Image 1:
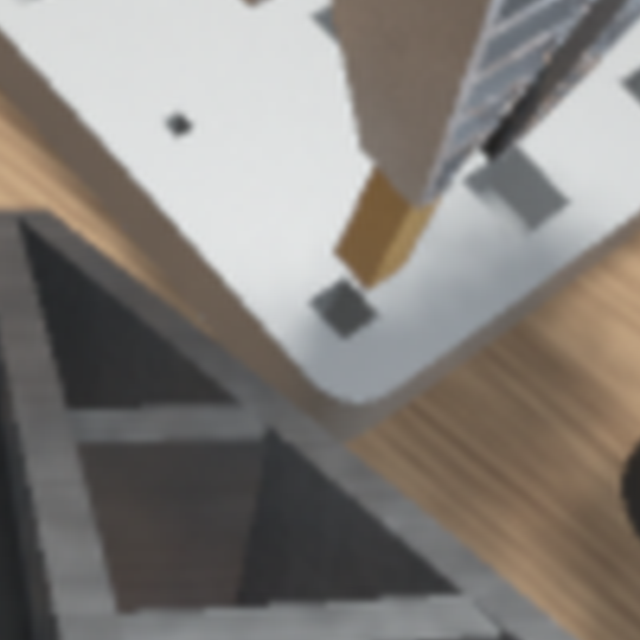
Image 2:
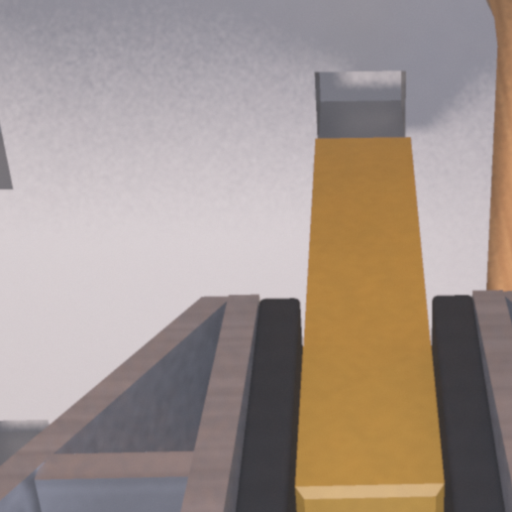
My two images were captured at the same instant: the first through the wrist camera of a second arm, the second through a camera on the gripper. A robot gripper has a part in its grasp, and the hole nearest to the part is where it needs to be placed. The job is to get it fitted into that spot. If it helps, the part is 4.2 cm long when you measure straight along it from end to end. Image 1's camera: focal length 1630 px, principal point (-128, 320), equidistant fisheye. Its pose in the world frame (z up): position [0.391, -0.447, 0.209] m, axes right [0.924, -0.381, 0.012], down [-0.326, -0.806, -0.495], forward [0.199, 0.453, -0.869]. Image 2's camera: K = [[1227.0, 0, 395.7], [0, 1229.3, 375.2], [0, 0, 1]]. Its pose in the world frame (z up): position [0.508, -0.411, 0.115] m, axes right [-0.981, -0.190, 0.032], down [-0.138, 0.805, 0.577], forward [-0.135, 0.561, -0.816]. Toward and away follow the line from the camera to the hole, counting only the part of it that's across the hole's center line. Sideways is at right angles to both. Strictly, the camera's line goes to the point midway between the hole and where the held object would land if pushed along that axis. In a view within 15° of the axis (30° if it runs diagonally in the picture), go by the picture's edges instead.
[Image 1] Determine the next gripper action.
It's lined up and straight, so guide it straight in.

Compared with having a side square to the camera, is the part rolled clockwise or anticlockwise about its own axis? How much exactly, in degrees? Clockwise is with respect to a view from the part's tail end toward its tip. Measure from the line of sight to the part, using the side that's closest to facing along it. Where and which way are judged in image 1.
Unclear from this view: somewhere between 35.0 degrees clockwise and 0.0 degrees. I'd look again from closer, or from another side.
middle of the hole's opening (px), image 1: (343, 308)
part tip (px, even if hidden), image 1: (367, 261)
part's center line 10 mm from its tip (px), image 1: (387, 221)
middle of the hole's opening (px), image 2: (361, 114)
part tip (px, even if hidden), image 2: (363, 178)
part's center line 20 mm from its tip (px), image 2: (366, 313)
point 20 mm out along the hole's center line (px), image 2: (363, 222)
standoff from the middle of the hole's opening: 13 mm
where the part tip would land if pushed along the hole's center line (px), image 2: (362, 113)
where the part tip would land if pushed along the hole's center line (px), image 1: (343, 309)
